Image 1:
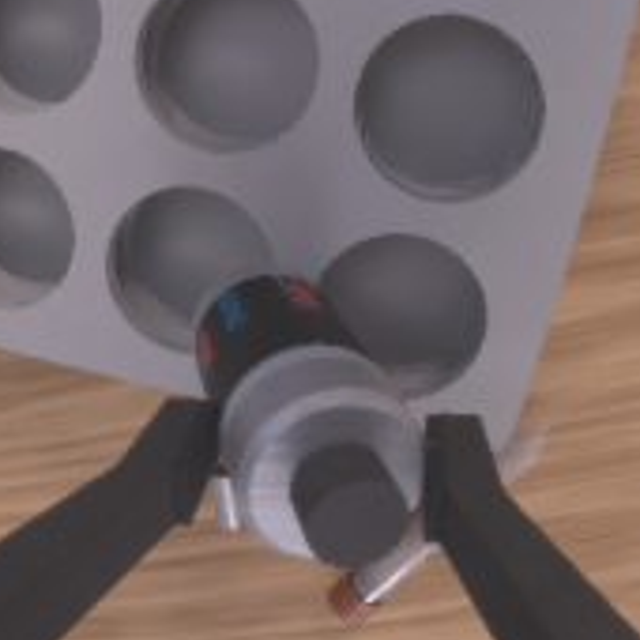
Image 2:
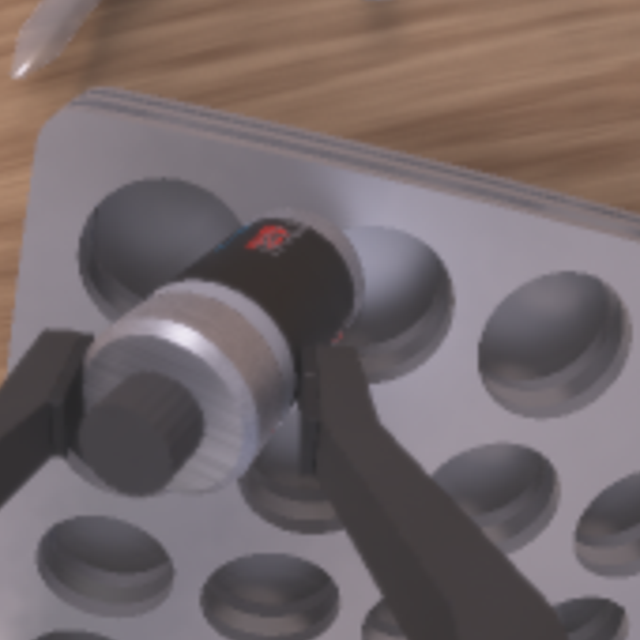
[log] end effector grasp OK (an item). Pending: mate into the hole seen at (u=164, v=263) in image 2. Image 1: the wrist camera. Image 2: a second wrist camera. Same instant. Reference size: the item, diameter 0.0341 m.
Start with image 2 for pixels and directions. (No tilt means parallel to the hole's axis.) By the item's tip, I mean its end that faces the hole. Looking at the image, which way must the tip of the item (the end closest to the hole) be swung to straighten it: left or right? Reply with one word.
left

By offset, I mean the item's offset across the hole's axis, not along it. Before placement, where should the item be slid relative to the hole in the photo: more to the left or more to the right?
It should be slid more to the left.

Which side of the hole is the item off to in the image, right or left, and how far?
Right, 32 mm

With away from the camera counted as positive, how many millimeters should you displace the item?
5 mm

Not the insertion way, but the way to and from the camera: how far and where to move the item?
5 mm farther from the camera
